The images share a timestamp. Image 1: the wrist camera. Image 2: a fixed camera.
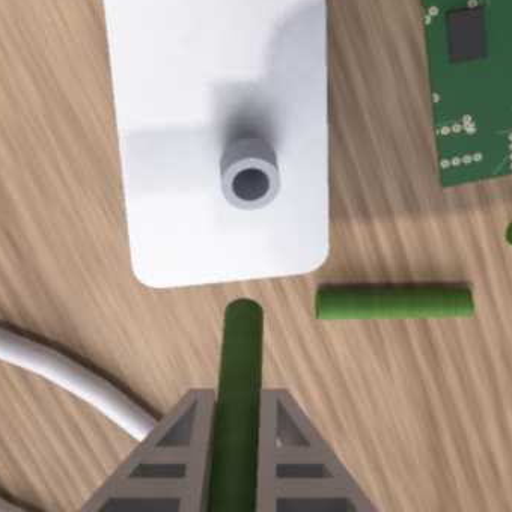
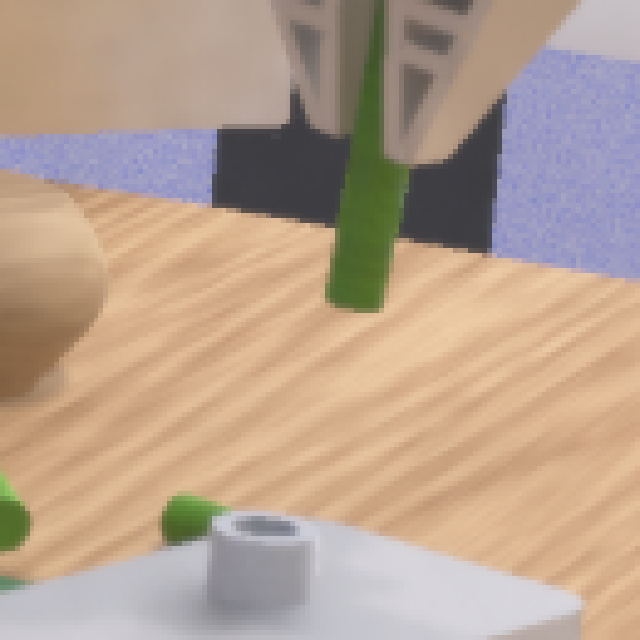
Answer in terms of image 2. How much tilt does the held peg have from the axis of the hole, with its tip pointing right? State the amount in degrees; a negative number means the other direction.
-5
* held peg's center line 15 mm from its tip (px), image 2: x=381, y=152
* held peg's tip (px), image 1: x=244, y=313
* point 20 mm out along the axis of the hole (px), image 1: x=259, y=263

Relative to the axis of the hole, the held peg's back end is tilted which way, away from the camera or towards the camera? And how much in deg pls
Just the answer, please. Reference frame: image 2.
towards, 3°

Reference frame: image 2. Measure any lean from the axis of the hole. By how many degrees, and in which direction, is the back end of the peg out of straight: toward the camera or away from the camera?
3°, toward the camera
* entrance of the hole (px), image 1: x=250, y=184
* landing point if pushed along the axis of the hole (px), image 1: x=237, y=220
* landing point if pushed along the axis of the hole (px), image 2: x=332, y=521

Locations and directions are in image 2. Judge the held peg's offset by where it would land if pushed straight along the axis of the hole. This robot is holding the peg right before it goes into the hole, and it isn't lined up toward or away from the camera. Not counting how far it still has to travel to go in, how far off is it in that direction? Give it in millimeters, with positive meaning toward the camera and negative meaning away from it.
-4.1 mm

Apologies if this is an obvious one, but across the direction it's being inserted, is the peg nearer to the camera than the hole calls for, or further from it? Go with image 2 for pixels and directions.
further
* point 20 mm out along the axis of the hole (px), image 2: x=283, y=325
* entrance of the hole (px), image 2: x=265, y=526
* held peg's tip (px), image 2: x=353, y=301
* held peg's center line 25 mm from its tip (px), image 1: x=234, y=477

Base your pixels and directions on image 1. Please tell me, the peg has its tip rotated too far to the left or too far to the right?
Too far to the right.

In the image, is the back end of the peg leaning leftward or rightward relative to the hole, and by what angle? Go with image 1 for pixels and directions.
Leftward, 6°

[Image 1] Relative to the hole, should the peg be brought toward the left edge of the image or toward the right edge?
It should be brought toward the right edge.

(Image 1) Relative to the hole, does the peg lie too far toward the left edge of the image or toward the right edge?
It lies too far toward the left edge.
